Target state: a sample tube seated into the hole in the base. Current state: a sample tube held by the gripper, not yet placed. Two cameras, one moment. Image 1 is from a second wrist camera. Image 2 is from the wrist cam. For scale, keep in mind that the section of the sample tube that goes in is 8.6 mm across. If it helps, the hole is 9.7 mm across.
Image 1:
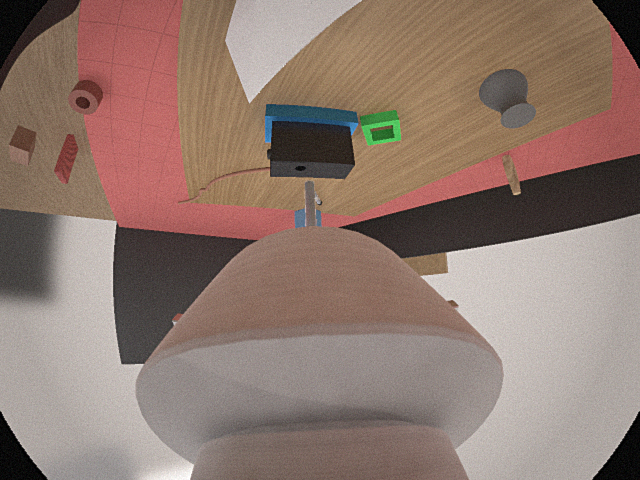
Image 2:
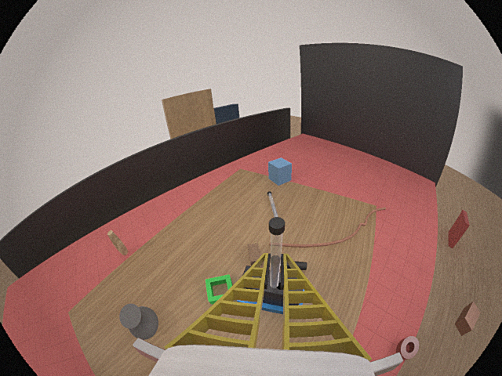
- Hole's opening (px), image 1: (300, 168)
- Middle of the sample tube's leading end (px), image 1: (309, 181)
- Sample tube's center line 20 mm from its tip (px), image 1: (310, 204)
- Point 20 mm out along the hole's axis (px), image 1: (301, 188)
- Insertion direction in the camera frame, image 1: [-0.05, -0.98, 0.17]
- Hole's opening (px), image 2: (280, 286)
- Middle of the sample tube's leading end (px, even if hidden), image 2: (274, 284)
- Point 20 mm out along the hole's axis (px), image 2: (281, 278)
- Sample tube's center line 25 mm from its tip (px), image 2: (274, 274)
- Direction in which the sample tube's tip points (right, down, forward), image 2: [0.08, 0.82, 0.56]
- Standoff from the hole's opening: 16.4 mm
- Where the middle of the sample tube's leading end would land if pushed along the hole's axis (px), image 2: (273, 290)
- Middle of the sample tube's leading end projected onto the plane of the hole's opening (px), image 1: (308, 165)

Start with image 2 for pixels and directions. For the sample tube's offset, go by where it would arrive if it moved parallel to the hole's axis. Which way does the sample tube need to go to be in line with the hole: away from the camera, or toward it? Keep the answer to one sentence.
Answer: It needs to go away from the camera.

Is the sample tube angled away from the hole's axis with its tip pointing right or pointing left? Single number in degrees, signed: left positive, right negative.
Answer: 0

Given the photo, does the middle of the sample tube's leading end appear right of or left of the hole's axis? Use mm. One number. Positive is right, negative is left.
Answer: -7.1

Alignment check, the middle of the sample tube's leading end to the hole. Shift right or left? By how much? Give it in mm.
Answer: 7.1 mm right
